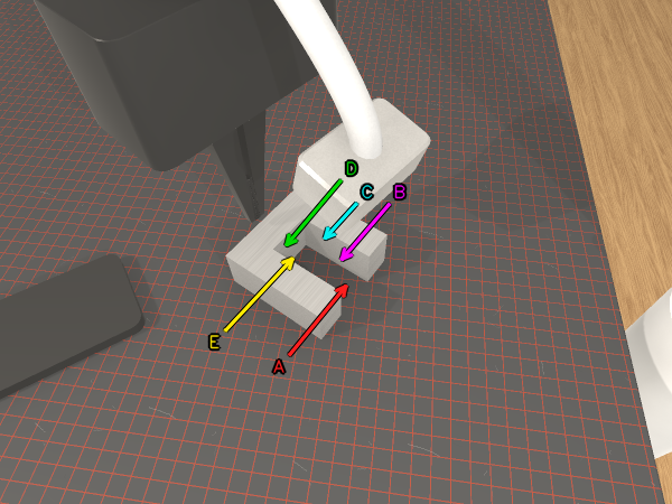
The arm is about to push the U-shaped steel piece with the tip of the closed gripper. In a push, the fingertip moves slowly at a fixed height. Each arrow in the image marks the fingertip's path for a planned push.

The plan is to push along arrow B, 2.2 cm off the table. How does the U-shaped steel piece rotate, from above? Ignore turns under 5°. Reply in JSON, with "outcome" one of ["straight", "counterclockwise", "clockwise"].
{"outcome": "clockwise"}
